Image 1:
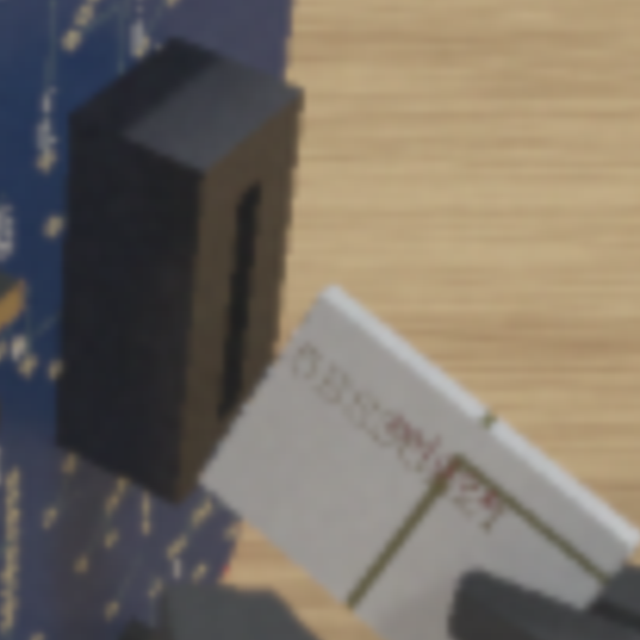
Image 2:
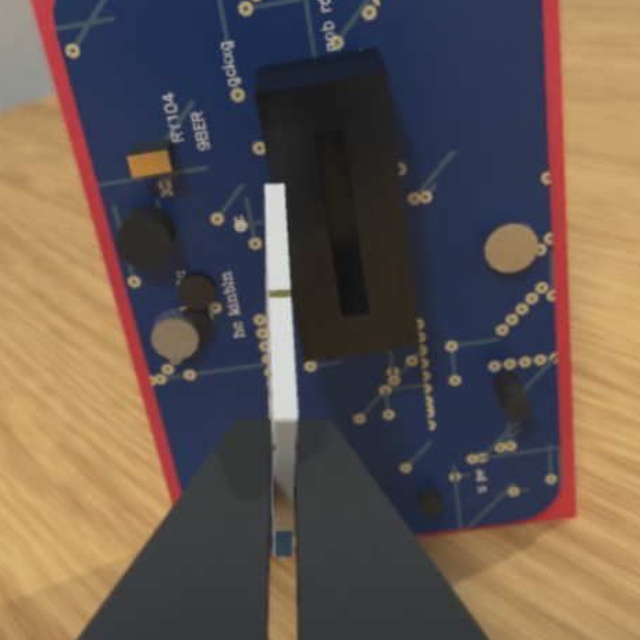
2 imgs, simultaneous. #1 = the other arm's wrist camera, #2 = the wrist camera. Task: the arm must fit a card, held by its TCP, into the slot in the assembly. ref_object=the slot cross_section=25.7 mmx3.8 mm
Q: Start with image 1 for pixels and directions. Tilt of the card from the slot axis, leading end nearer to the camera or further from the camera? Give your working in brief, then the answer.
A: If it were straight, the card would be seen about 68° from end-on
It's seen about 81° from end-on
Its back end leans 81 - 68 = 13° further from the camera, so its leading end points nearer to the camera
Final answer: nearer
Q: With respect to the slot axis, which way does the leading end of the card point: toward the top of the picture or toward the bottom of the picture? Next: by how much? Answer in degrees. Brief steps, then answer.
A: Leading end at (263, 383)
20 mm back along its center line: (447, 538)
If it were straight, that would be at (471, 483)
The difference has a component of 60.8 px toward the bottom of the picture
At about 12.1 px/mm, that's 60.8 / 12.1 = 5.0 mm
Its back end leans asin(5.0 / 20) = 14° that way, so its leading end points toward the top of the picture
Final answer: 14 deg up
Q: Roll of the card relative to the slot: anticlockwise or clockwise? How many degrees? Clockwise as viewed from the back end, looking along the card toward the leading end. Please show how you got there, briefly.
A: Across its leading end, its midline runs from (203, 474) to (326, 287)
Matched to the slot, that would run from (215, 463) to (314, 298)
So it's rolled about 10° clockwise
Final answer: 10 deg clockwise
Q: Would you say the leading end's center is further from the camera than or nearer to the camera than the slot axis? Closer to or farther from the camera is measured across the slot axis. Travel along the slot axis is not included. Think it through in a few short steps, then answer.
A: Image 1: leading end at (263, 383), slot at (239, 303)
Image 2: leading end at (274, 261), slot at (342, 227)
Let g be the gap along the axis, d the offset away from image 1's camera, and s the offset downward in image 1
s ≈ 5.5 mm
In image 1 it looks 4.7 mm out along the axis: 0.92 g + 0.39 d = 4.7
In image 2 it looks -8.6 mm across the axis (right is positive): 0.73 d - 0.68 s = -8.6
Solving: g = 7.9 mm, d = -6.7 mm
Final answer: nearer
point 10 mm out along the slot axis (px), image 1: (335, 347)
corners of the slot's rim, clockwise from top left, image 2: (312, 134), (343, 129), (369, 313), (341, 317)
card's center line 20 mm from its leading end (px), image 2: (280, 394)
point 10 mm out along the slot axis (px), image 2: (347, 261)
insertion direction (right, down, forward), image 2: [0.00, -0.44, 0.90]
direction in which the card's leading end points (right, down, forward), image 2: [-0.04, -0.70, 0.71]
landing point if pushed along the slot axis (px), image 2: (275, 234)
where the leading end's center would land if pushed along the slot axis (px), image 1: (185, 346)
